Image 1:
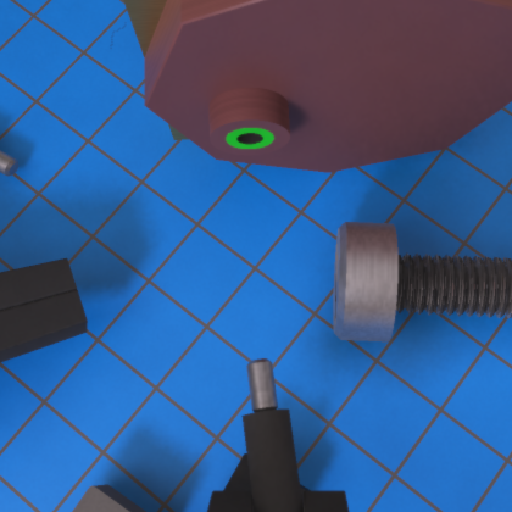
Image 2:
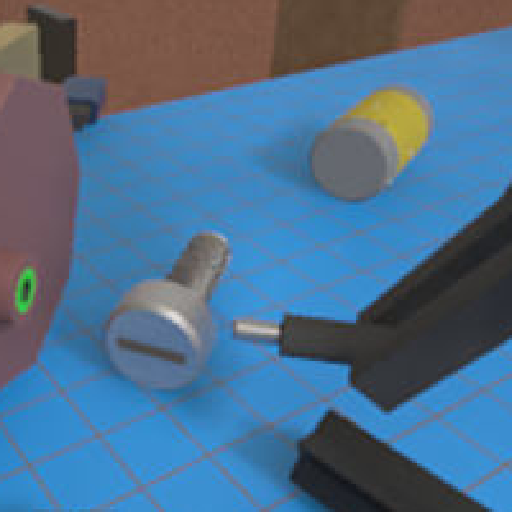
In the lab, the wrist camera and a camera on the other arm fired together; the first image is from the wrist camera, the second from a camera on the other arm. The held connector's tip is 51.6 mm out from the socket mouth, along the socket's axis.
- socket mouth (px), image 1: [250, 138]
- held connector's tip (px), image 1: [258, 360]
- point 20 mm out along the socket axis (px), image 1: [253, 219]
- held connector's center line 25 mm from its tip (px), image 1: [275, 482]
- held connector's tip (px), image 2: [232, 328]
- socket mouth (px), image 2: [25, 290]
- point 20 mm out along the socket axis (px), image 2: [102, 304]
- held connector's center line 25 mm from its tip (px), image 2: [345, 342]
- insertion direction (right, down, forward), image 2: [-0.95, -0.17, 0.27]
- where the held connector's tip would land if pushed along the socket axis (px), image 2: [25, 290]
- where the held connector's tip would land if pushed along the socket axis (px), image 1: [250, 138]

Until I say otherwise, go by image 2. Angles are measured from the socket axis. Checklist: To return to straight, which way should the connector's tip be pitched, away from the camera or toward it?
The tip should be pitched 4° away from the camera.

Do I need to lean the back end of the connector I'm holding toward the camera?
Yes.

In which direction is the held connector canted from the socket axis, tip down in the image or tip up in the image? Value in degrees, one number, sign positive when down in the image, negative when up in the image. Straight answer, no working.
3

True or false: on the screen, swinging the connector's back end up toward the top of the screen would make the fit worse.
True

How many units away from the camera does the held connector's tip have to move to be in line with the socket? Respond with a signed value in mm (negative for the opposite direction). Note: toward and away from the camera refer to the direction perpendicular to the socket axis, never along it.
0
